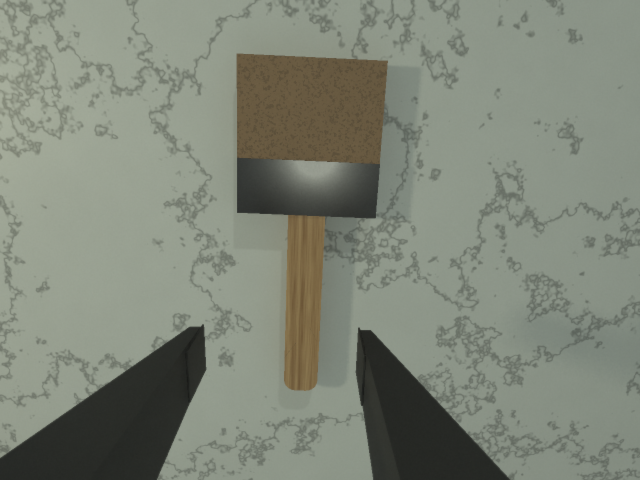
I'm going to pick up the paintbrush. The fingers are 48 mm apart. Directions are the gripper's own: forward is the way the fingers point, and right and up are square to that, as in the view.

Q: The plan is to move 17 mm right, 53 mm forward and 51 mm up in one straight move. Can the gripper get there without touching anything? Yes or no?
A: Yes

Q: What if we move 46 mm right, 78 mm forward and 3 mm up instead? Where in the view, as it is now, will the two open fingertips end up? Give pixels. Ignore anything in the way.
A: (338, 265) and (433, 267)

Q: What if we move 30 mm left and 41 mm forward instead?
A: (159, 295) and (275, 297)

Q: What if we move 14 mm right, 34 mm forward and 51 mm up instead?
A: (262, 175) and (392, 179)

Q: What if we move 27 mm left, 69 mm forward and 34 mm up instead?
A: (184, 202) and (288, 205)

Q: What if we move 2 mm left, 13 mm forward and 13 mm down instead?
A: (210, 361) and (344, 364)

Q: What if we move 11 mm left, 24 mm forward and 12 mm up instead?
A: (191, 284) and (322, 287)

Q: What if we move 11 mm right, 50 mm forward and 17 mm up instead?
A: (260, 252) and (372, 255)

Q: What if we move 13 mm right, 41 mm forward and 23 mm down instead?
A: (263, 347) and (375, 349)
